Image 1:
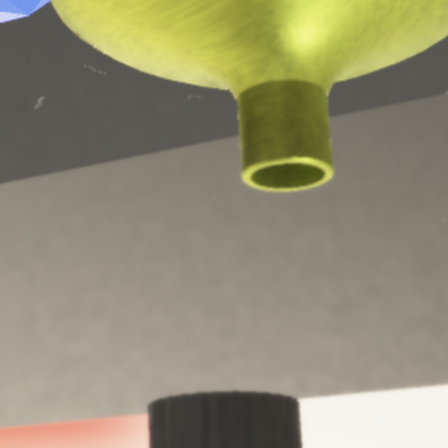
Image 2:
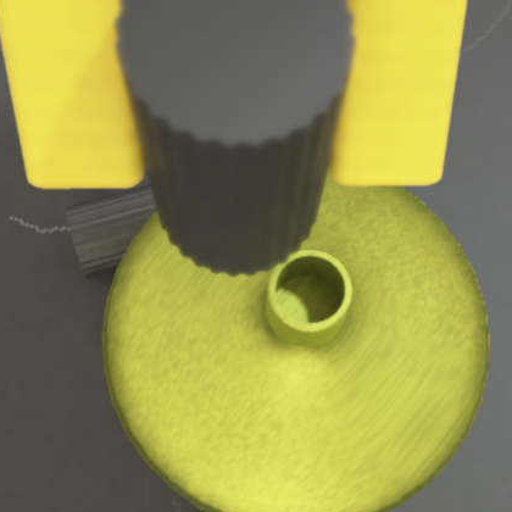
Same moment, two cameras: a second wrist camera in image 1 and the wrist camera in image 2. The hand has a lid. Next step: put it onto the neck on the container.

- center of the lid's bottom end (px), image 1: x=223, y=404
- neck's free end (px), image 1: x=287, y=176
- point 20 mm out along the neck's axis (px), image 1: x=300, y=355
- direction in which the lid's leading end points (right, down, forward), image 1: [-0.01, -0.90, 0.44]
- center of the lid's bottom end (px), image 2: x=237, y=198
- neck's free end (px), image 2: x=310, y=289
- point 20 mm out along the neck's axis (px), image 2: x=323, y=237
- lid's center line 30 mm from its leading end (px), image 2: x=236, y=38
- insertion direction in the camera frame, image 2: [-0.08, 0.21, 0.97]
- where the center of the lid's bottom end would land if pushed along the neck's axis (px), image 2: x=239, y=271
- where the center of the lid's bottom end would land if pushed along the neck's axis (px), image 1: x=213, y=169
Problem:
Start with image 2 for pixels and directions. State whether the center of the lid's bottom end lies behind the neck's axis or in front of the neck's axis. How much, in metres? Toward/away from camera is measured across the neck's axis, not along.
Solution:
behind, 0.0011 m
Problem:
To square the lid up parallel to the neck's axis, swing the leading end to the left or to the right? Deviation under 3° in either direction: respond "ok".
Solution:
ok
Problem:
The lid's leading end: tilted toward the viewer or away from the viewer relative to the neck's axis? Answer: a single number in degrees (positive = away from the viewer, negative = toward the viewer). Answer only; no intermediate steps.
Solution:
0
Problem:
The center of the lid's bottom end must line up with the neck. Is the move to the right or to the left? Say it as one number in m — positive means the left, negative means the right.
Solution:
-0.0087
